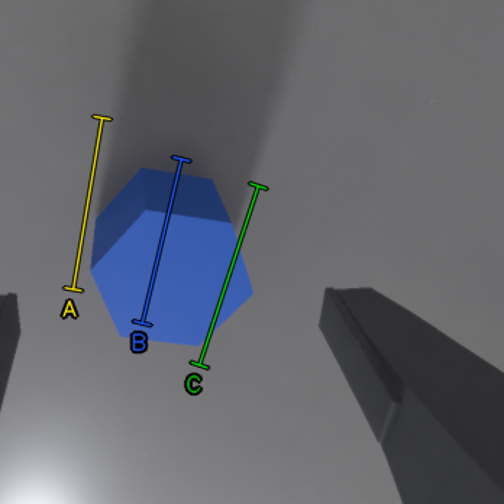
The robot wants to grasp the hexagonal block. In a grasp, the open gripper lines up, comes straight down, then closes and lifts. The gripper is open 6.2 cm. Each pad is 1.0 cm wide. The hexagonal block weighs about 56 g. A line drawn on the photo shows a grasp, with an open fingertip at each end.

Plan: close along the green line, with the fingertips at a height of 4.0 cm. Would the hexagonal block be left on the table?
Yes.
